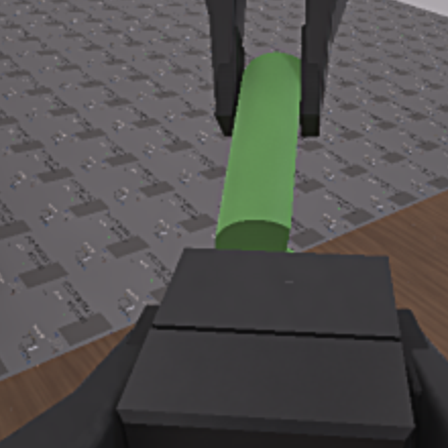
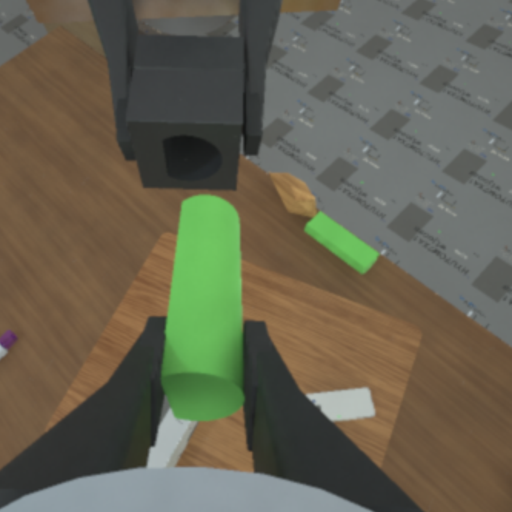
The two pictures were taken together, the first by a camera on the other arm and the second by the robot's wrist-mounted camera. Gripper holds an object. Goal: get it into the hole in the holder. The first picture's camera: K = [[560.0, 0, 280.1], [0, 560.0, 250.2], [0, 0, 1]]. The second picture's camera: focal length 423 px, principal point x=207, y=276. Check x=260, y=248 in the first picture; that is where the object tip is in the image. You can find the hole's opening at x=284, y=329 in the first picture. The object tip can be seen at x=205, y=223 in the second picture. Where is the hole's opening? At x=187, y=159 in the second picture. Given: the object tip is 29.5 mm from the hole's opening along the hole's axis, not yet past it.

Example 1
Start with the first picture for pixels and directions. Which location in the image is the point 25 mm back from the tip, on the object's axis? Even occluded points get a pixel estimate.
x=267, y=179
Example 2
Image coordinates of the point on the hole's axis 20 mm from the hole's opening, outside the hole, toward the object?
x=290, y=277
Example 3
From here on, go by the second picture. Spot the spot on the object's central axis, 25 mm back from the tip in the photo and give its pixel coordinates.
x=202, y=272
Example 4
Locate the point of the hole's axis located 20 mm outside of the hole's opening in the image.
x=183, y=203
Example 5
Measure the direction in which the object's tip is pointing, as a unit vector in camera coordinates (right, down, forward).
[0.04, -0.72, 0.70]
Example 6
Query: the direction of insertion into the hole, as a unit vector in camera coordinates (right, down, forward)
[0.04, -0.92, 0.39]
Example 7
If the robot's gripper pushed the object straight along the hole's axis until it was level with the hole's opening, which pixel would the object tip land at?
x=208, y=157
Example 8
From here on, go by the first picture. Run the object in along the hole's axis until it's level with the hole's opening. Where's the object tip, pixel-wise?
x=245, y=319
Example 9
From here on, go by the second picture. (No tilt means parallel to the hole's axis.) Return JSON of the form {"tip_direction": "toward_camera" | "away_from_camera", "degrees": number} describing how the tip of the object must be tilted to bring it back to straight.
{"tip_direction": "toward_camera", "degrees": 21}
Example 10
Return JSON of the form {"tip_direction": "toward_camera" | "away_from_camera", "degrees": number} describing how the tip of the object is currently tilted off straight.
{"tip_direction": "away_from_camera", "degrees": 21}
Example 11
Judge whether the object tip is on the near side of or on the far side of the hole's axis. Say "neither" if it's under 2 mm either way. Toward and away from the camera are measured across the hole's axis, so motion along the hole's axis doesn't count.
near side
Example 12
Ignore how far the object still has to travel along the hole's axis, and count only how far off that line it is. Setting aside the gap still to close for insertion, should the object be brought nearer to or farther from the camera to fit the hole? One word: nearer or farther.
farther
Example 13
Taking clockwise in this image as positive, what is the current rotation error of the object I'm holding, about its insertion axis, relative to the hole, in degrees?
-7°
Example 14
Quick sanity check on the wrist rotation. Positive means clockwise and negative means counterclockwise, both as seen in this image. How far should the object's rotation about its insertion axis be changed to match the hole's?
7°
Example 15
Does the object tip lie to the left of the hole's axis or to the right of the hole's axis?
right
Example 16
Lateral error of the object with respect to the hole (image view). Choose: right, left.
Right
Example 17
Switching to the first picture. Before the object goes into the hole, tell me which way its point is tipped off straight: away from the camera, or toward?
Away
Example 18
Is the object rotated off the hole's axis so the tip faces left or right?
right
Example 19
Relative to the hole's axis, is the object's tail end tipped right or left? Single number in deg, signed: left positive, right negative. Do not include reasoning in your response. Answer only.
3
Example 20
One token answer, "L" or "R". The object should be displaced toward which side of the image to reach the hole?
R
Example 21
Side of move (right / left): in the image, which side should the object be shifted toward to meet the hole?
Right
